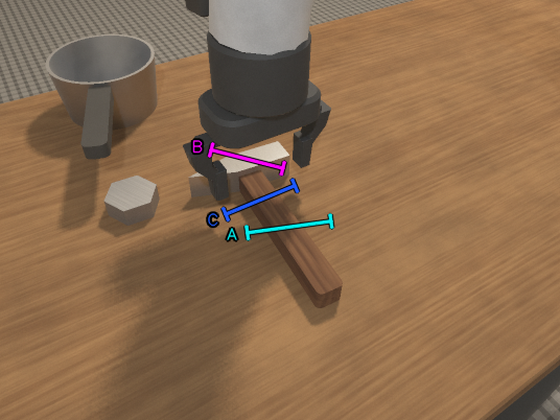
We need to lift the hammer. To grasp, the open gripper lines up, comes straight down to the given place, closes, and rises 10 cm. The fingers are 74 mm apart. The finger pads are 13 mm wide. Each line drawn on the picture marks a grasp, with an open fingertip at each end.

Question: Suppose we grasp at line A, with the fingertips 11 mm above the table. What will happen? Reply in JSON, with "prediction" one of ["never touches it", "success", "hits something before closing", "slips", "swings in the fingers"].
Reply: {"prediction": "swings in the fingers"}
